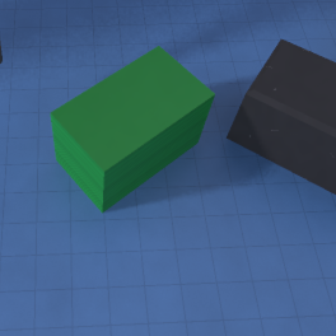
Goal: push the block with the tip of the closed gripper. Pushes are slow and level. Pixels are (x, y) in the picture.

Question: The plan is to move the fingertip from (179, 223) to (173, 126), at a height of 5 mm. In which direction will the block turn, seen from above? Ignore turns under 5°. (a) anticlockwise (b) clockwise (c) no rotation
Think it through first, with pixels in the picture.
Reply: In the picture, it goes mostly up.
The center of mass is at (130, 129). Projected to the push's height, it's at (128, 147).
The push's line passes right of the center of mass.
Pushing up, right of the center of mass, turns it counterclockwise.
Answer: a
